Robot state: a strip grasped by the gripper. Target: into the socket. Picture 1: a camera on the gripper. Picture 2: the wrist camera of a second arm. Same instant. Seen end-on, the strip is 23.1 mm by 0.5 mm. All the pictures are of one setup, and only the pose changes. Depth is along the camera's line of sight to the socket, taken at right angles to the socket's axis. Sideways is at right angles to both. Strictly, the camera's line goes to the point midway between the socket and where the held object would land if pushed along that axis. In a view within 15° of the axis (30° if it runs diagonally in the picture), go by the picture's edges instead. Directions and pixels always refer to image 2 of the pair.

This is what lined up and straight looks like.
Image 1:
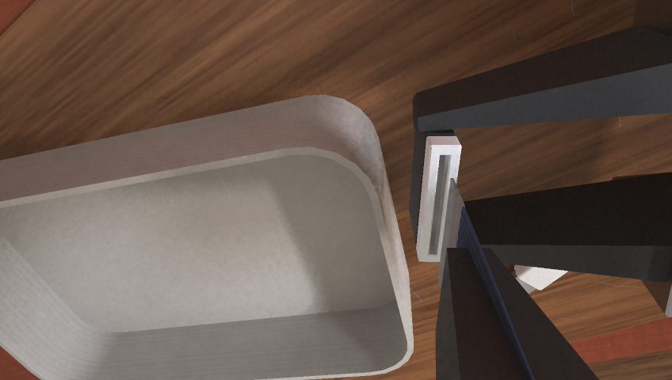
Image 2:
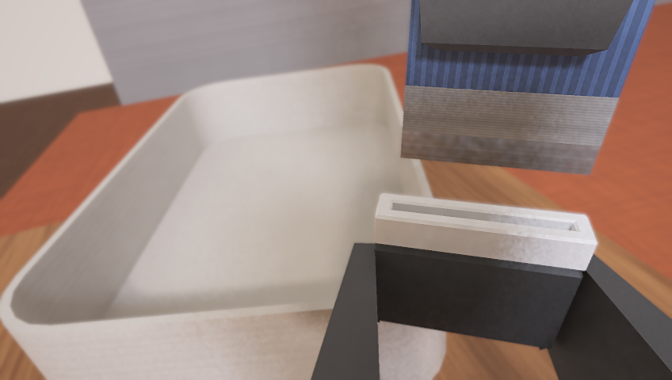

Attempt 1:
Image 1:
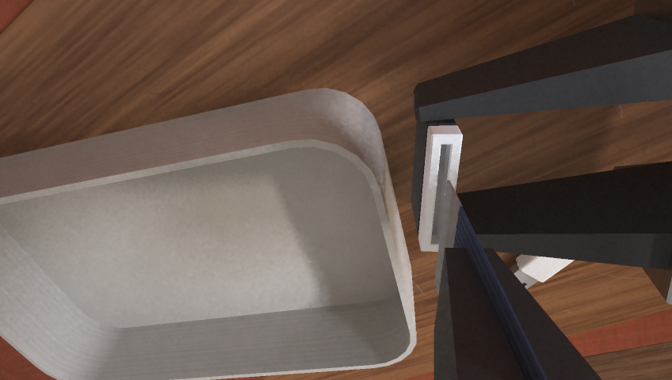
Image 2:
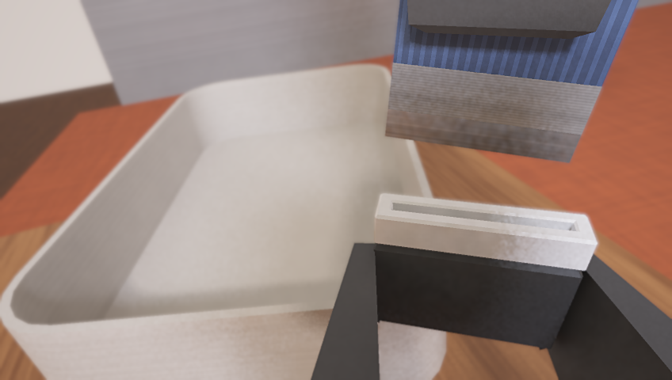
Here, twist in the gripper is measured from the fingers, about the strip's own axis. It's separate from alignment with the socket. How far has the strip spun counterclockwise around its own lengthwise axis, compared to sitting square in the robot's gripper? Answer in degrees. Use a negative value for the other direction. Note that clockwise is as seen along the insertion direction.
-1

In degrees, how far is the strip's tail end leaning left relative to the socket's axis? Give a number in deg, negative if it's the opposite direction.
-4

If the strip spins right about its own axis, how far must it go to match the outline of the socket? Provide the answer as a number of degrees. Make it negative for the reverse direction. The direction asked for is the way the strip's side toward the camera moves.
1

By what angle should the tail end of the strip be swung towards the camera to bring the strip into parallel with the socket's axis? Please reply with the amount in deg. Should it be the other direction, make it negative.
-1
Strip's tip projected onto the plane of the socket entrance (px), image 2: (462, 208)
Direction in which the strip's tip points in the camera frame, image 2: [-0.03, 0.79, 0.61]

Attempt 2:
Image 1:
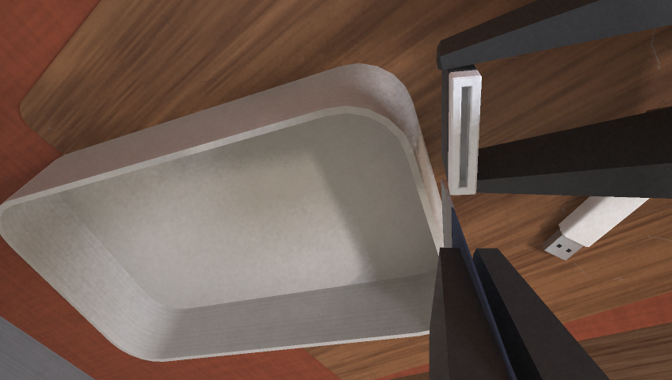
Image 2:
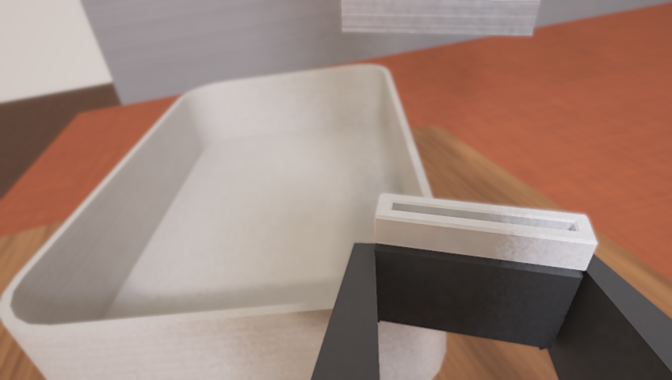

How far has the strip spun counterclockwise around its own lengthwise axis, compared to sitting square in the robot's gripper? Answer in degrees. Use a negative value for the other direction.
8

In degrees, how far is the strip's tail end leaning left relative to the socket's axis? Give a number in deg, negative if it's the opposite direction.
0

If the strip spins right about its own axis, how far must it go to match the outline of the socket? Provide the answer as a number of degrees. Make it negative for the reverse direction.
-2

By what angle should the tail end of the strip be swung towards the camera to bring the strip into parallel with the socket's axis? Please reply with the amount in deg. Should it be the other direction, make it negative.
-4
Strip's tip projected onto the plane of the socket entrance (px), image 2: (418, 181)
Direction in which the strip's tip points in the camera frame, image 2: [0.04, 0.77, 0.64]

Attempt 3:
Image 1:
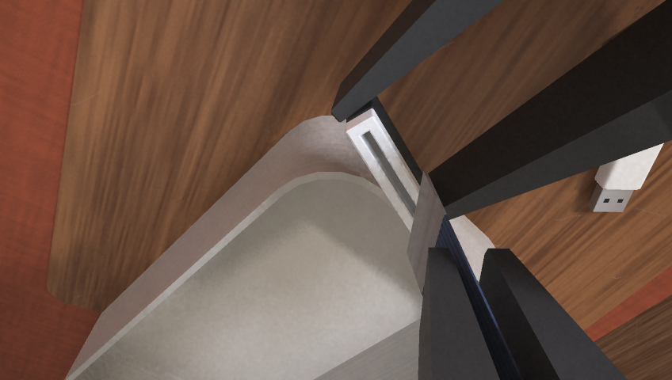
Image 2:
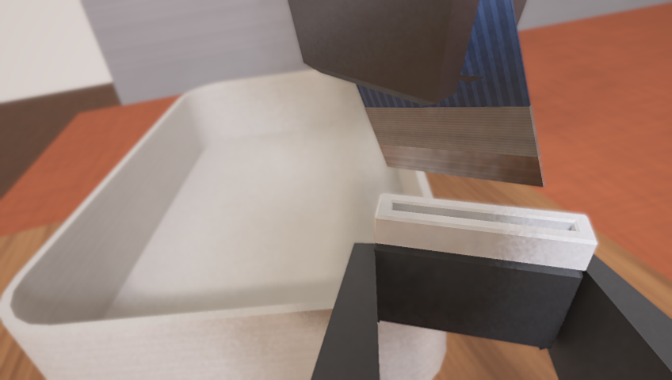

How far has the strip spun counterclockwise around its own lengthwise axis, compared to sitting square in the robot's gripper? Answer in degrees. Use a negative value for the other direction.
-2

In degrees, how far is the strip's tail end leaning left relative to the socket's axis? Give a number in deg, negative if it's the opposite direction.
21

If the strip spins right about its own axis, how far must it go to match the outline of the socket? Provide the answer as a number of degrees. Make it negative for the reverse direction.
31
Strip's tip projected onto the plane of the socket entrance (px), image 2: (447, 215)
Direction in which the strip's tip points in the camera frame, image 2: [0.38, 0.78, 0.49]
